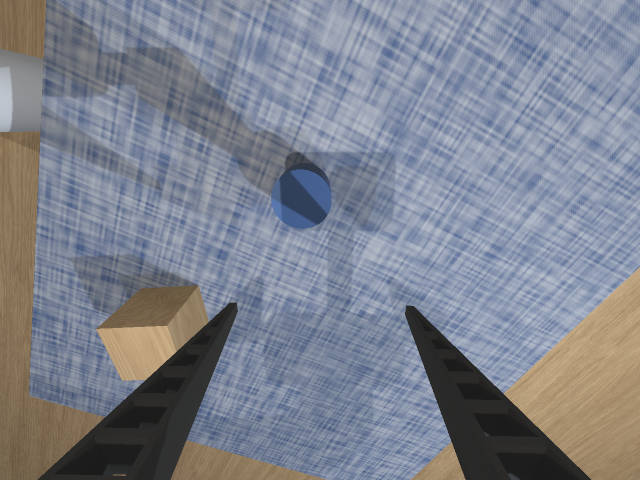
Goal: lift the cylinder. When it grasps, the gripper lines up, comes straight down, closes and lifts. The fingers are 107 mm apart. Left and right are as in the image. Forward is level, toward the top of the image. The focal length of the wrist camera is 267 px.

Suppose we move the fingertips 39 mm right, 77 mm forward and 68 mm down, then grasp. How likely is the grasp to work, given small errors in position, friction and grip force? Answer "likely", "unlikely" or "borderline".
unlikely

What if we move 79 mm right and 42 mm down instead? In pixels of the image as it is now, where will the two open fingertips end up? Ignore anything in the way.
(354, 274) and (492, 276)

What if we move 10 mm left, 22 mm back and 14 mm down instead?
(233, 319) and (382, 322)

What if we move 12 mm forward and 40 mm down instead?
(251, 260) and (392, 263)
